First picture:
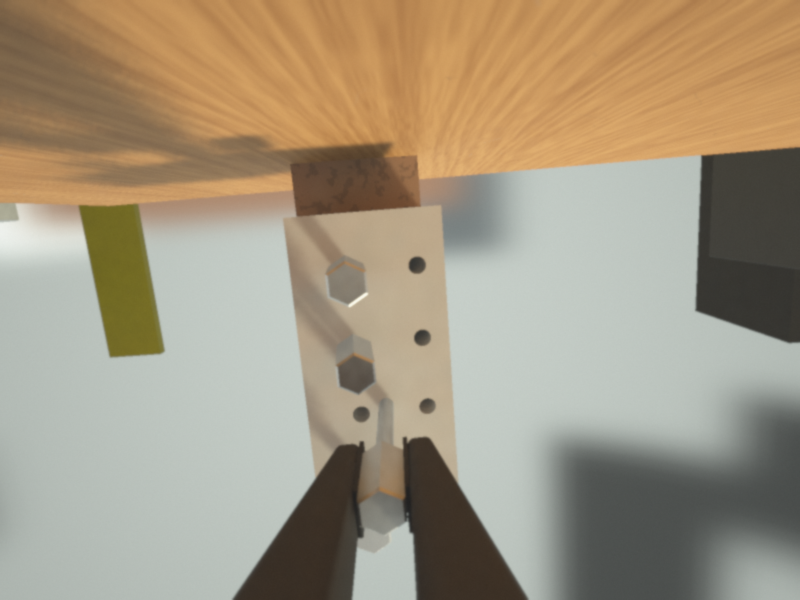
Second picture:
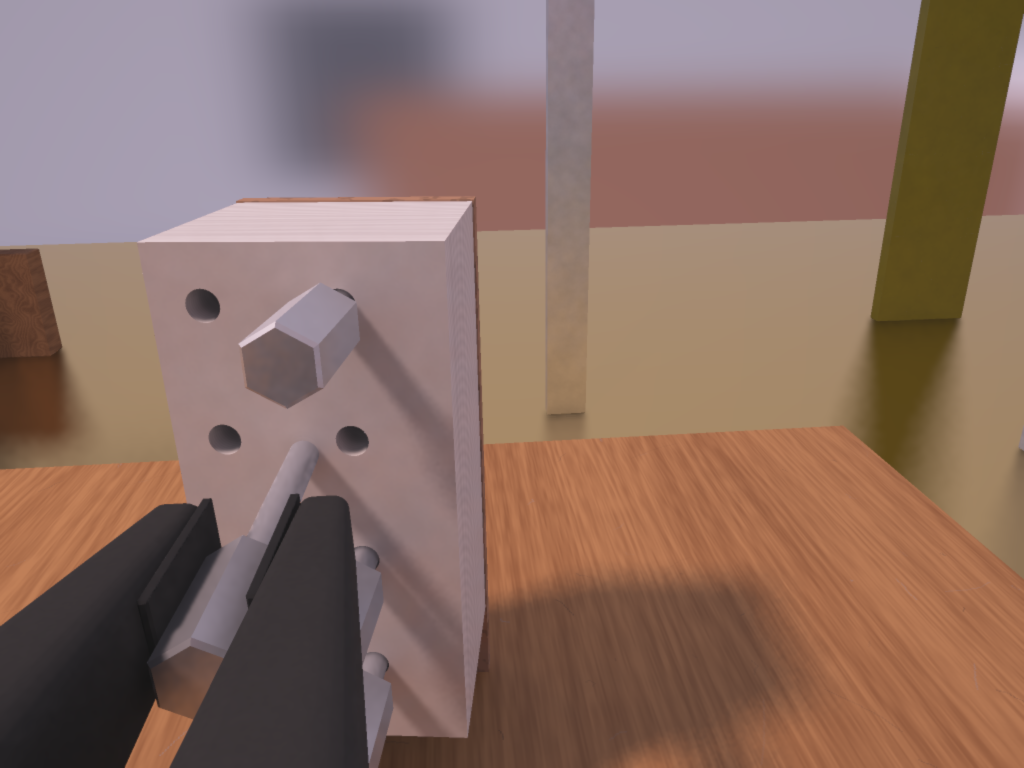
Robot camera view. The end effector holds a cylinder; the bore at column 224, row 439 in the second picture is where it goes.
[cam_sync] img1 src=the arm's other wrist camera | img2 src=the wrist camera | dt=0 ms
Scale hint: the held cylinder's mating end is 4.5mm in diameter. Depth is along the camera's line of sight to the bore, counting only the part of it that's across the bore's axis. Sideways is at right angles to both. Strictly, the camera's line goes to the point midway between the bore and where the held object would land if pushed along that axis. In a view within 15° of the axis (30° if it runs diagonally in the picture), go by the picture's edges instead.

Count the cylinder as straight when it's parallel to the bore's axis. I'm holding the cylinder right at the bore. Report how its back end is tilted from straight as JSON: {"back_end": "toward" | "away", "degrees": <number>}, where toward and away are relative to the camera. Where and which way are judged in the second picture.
{"back_end": "toward", "degrees": 4}
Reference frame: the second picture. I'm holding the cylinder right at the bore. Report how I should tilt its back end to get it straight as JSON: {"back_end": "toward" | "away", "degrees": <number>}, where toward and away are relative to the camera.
{"back_end": "away", "degrees": 4}
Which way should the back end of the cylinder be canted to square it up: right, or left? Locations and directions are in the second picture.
It should be canted left.
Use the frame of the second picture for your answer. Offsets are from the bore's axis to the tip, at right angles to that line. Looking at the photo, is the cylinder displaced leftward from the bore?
No
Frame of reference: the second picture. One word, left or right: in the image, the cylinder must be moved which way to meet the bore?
left
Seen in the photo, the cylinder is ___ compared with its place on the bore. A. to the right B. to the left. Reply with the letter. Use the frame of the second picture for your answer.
A
